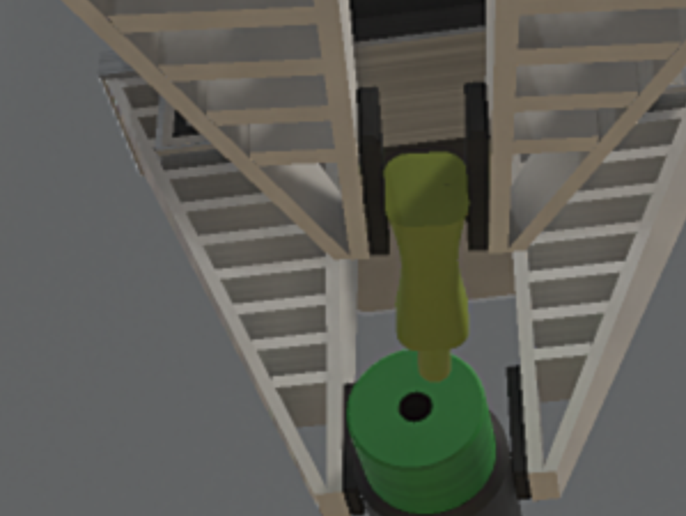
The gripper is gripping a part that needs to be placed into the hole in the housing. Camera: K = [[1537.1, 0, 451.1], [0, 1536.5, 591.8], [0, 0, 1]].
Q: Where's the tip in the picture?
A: (434, 368)
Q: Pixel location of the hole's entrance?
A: (415, 406)
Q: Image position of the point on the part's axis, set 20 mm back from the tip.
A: (429, 262)
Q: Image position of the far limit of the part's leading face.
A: (430, 355)
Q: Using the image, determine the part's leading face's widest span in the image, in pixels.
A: 32
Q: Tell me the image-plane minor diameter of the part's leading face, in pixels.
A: 28
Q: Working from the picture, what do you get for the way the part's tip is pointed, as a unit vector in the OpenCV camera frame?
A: [0.01, 0.39, 0.92]
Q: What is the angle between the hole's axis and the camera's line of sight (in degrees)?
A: 30.9
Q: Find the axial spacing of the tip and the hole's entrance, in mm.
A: 8
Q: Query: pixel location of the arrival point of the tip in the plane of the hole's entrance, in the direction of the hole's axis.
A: (443, 403)
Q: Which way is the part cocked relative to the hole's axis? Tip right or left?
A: Left
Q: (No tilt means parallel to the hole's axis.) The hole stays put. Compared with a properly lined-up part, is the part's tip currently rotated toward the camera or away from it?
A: The tip is rotated 1.7° away from the camera.
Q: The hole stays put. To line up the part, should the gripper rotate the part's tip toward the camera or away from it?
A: Rotate the tip 1.7° toward the camera.
